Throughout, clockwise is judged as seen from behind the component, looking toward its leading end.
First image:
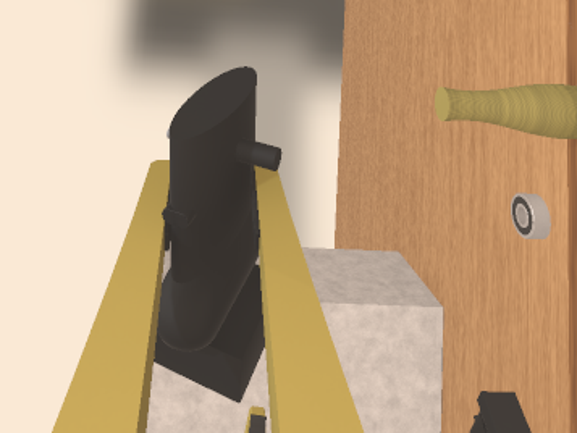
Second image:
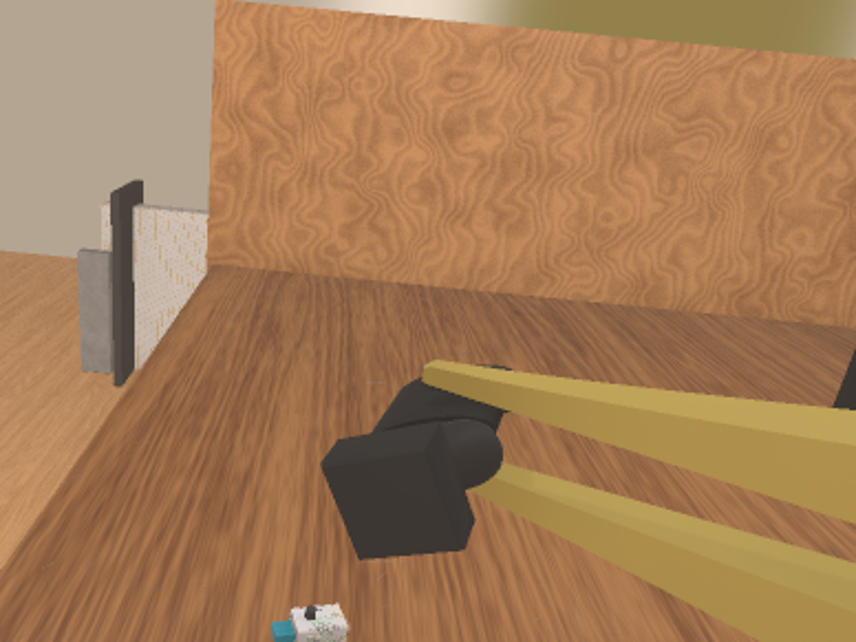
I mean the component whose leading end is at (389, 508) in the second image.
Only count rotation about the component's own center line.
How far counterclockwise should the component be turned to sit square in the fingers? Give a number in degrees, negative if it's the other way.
27
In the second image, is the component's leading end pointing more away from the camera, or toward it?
toward
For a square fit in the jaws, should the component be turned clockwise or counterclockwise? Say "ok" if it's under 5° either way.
counterclockwise
